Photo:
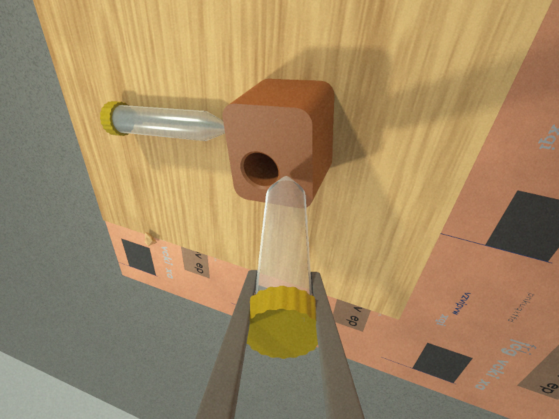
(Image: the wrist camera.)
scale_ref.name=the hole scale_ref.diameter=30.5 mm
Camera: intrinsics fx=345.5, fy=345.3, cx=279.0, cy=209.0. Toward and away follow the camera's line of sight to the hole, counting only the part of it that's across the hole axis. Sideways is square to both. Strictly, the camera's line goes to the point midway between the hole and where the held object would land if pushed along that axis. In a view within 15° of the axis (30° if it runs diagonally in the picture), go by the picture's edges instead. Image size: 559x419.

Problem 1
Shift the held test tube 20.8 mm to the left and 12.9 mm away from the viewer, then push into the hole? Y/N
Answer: No. Swing the held test tube's rear end 15° to the left and 12° away from the viewer, pivoting on its tip. Then make that move, and guide it straight in.
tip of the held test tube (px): [286, 180]
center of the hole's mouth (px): [259, 170]
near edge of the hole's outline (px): [268, 158]
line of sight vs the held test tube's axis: 29°
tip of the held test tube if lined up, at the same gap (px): [256, 174]
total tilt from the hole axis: 19°
